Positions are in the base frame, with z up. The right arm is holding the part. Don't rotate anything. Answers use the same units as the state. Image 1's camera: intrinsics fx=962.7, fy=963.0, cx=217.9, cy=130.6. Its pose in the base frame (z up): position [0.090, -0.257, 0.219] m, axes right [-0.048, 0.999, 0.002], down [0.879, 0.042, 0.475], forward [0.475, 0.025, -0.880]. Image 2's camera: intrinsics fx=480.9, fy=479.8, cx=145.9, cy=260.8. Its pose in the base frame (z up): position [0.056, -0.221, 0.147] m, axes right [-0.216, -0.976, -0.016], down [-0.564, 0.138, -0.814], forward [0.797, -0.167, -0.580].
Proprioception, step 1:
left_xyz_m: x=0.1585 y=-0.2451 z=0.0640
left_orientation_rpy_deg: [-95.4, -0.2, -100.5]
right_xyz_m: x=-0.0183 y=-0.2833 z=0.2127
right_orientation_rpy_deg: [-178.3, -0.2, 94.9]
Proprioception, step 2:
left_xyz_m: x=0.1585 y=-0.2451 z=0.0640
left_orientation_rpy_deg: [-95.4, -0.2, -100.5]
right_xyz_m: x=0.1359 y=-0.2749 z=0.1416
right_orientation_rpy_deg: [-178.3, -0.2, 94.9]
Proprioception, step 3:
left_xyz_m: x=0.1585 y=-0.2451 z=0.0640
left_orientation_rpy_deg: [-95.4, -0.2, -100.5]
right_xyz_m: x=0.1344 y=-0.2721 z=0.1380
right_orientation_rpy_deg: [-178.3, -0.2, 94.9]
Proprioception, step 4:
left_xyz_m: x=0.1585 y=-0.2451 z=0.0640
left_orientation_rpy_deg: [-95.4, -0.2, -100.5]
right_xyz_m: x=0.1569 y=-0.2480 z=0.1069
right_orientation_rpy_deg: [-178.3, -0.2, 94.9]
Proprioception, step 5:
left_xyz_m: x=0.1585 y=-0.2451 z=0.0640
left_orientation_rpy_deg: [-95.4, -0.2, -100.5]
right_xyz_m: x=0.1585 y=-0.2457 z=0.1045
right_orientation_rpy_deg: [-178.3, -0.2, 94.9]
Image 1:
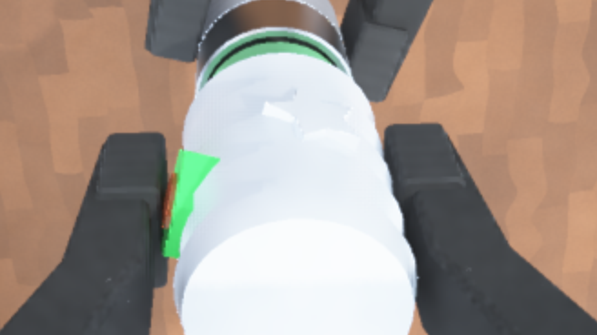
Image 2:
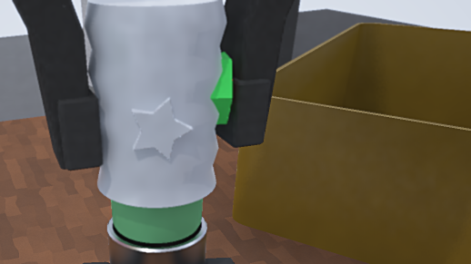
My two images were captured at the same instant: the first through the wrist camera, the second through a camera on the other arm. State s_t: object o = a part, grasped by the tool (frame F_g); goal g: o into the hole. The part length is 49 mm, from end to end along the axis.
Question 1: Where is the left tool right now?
x=0.1585 y=-0.2451 z=0.0640
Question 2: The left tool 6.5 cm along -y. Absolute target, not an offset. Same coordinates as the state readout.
x=0.1585 y=-0.3101 z=0.0640
